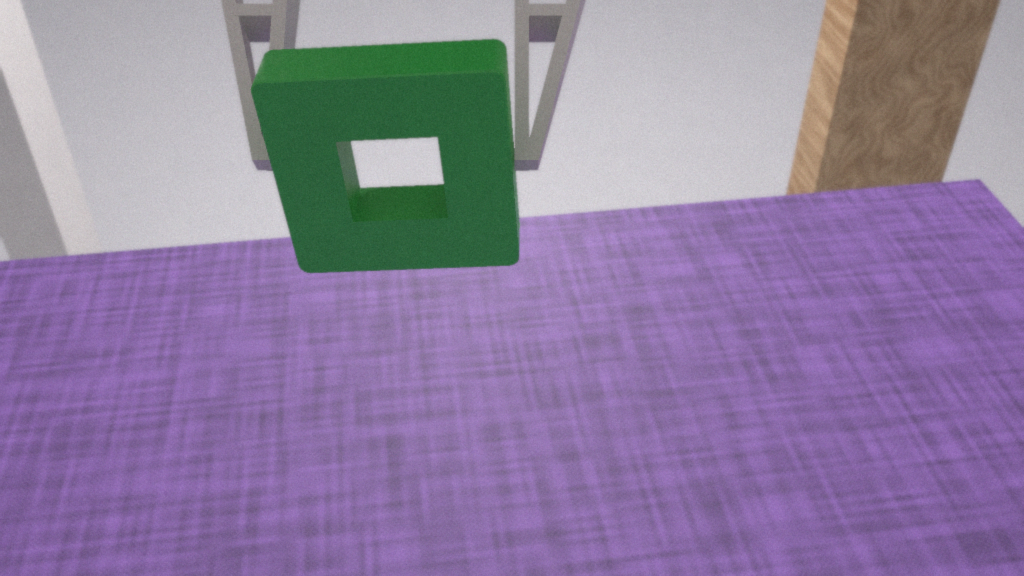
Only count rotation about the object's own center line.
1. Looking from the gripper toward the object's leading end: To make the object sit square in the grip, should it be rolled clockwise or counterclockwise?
counterclockwise

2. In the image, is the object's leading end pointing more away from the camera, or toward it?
toward

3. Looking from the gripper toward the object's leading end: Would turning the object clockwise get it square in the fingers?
no

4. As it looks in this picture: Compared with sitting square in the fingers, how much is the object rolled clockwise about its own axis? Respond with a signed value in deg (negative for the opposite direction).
-3
